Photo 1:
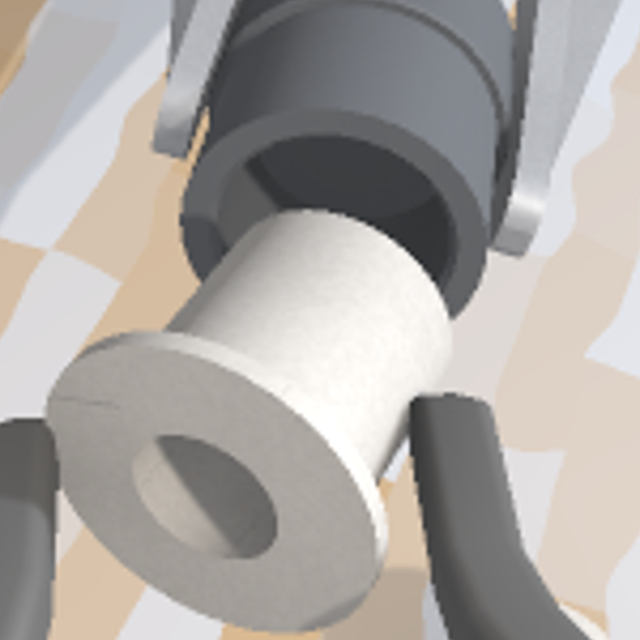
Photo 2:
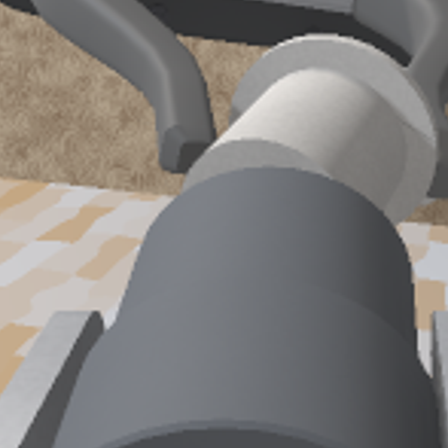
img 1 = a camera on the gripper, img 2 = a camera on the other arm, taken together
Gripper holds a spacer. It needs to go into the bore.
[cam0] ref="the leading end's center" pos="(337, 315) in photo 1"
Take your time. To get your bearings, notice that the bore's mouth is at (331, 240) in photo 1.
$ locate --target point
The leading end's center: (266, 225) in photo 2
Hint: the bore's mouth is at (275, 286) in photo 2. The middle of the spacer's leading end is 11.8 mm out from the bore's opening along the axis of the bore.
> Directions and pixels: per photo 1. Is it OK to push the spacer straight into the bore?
No. Swing the spacer's back end 17° right, pivoting on its leading end. Shift the spacer 2.1 mm left. Then guide it straight in.
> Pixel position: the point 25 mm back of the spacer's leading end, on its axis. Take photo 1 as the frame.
(214, 484)
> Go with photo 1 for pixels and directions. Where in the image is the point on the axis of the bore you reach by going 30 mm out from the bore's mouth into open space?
(285, 447)
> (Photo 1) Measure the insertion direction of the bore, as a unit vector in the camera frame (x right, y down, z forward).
[0.17, -0.73, 0.66]
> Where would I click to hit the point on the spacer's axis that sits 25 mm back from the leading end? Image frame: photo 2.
(329, 142)
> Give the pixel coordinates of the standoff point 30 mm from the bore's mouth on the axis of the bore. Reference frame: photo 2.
(292, 157)
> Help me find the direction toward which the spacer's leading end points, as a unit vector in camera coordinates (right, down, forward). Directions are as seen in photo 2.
[-0.28, 0.38, -0.88]
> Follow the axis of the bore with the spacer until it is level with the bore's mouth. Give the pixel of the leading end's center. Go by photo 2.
(257, 282)
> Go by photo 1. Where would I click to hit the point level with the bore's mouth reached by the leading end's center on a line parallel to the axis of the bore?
(352, 240)
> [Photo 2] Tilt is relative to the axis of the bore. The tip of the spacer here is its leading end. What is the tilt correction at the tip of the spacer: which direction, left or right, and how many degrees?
Right, 17°
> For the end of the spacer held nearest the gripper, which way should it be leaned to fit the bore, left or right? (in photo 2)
left
